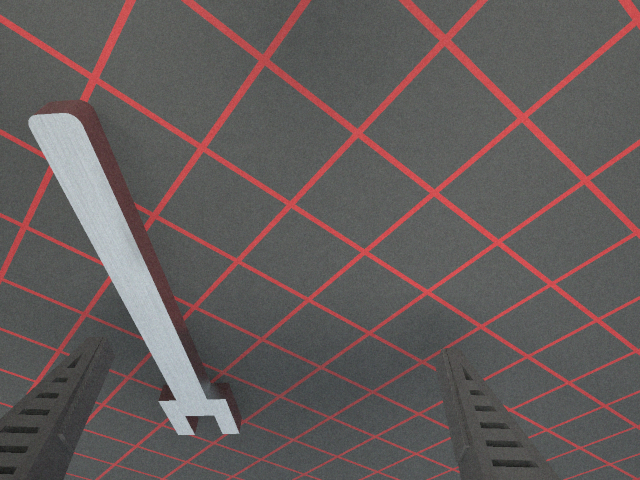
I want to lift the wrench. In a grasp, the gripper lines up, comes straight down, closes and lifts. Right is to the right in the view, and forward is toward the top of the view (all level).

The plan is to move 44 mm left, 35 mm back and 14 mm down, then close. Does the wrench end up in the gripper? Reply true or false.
false

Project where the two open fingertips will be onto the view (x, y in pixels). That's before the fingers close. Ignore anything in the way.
(35, 372) and (295, 380)

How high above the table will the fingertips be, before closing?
15 mm

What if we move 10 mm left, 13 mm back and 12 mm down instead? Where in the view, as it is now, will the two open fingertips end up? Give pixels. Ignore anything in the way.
(106, 339) and (392, 348)

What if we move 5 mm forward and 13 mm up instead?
(88, 376) and (452, 387)
